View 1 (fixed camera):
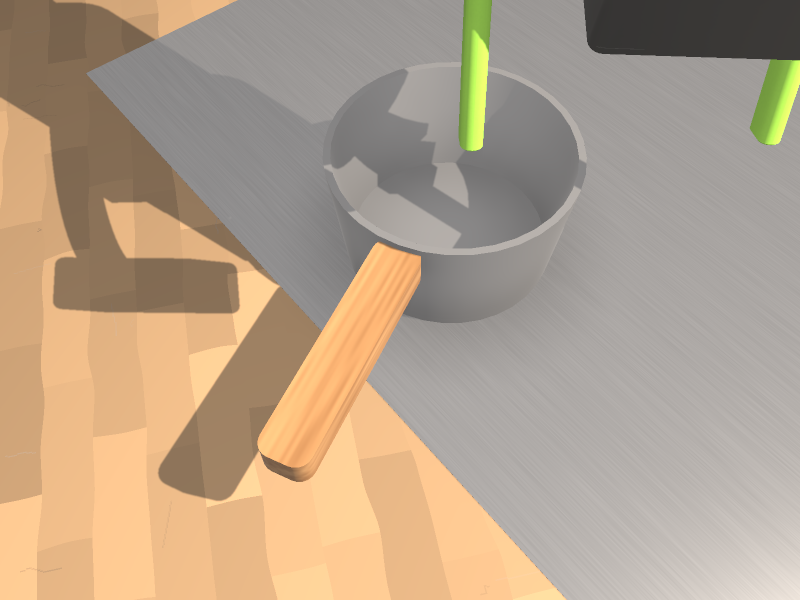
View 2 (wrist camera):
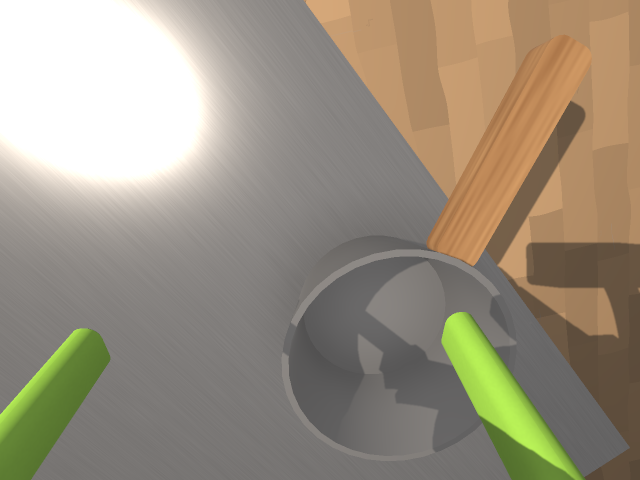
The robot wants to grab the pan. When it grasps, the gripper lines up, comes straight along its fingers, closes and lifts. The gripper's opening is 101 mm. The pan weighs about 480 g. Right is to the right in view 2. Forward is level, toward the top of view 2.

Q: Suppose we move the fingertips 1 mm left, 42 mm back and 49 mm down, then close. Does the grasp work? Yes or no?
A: No

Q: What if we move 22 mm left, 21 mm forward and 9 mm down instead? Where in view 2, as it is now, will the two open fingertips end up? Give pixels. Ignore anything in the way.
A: (42, 269) and (369, 258)

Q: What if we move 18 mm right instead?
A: (170, 343) and (500, 328)

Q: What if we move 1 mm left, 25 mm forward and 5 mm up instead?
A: (79, 271) and (453, 257)

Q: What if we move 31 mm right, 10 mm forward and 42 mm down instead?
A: (240, 268) and (474, 259)
